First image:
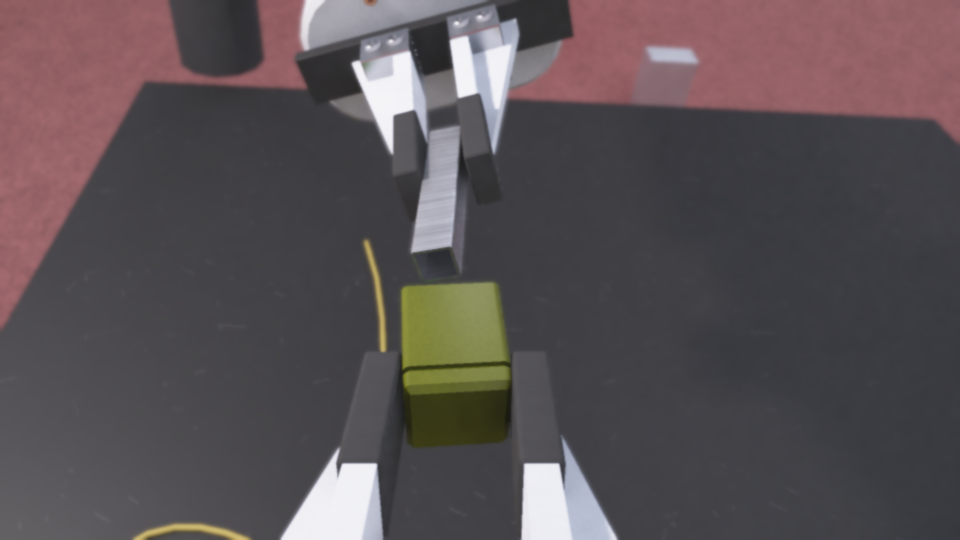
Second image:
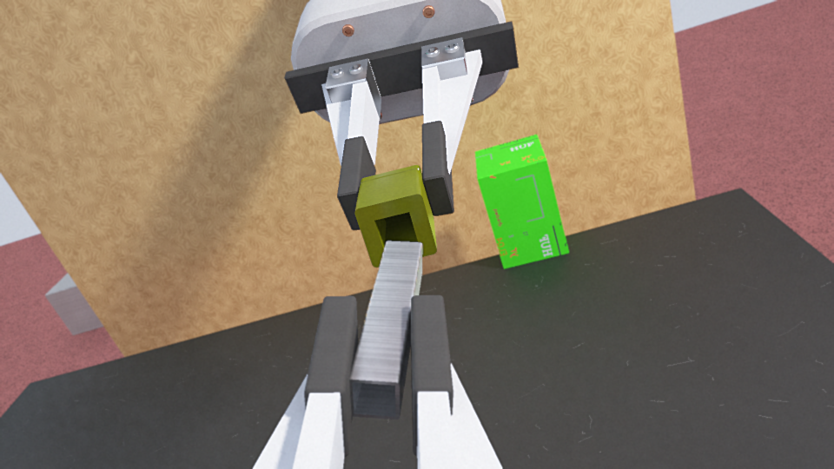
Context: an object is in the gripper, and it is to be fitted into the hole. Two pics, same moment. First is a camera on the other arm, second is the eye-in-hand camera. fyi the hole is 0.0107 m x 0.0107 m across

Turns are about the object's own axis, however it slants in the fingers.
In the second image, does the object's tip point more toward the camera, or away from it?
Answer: away
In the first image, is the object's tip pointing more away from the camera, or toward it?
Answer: toward
